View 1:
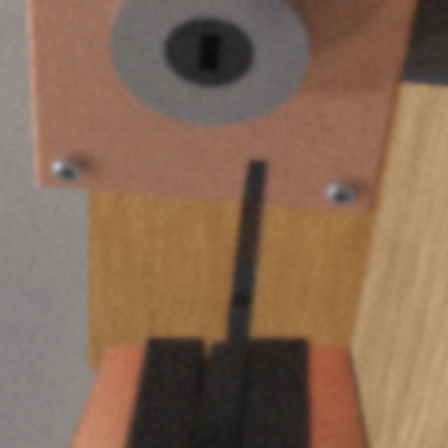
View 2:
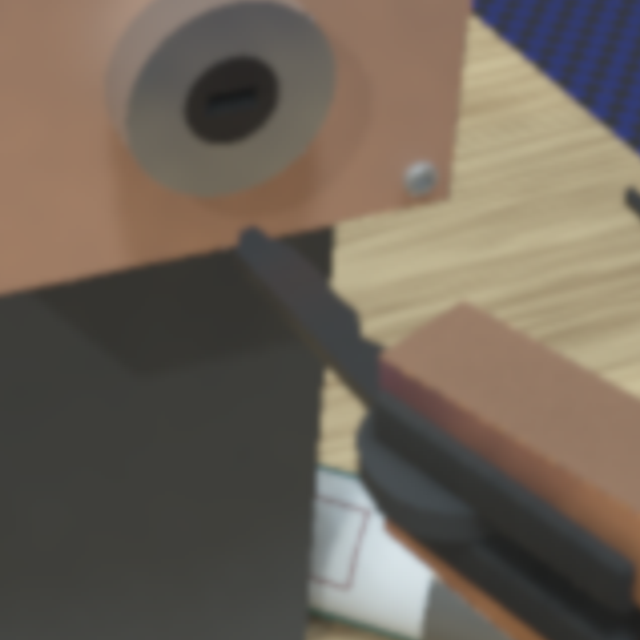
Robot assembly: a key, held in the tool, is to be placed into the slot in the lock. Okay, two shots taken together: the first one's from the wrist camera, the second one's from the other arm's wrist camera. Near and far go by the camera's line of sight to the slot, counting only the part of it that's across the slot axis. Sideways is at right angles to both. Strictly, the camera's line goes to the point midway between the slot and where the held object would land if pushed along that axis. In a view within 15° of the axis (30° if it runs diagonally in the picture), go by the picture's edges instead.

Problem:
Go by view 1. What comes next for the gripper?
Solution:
Tilt the key's tail end 2.3 deg to the right and 4.9 deg further from the camera, pivoting on its leading end. Twist it 5.9 deg clockwise, as seen from its tail end. Shift the key 7.8 mm to the left and 4.5 mm nearer to the camera. Then push it straight in.

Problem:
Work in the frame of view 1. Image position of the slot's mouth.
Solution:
[209, 53]

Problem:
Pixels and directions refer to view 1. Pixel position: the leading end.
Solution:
[258, 165]

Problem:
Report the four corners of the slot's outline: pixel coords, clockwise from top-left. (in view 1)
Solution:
[200, 33], [221, 34], [218, 72], [197, 70]

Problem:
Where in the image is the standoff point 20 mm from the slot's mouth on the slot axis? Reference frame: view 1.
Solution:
[197, 155]

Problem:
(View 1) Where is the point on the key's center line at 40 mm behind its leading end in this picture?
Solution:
[228, 421]

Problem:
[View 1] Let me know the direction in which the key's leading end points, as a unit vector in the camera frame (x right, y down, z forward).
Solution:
[0.05, -0.56, 0.83]

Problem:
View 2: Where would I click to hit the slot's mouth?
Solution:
[232, 100]

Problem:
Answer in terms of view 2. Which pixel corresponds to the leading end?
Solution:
[248, 236]

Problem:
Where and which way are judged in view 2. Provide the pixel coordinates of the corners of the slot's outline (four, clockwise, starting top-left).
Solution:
[206, 95], [258, 85], [257, 106], [205, 116]

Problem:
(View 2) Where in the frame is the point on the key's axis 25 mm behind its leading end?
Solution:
[362, 356]

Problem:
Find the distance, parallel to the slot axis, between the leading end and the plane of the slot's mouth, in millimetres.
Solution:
16.3 mm

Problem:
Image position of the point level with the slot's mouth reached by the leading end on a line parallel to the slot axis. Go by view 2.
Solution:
[196, 162]

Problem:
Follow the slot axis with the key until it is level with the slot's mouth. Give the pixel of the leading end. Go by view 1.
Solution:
[263, 82]
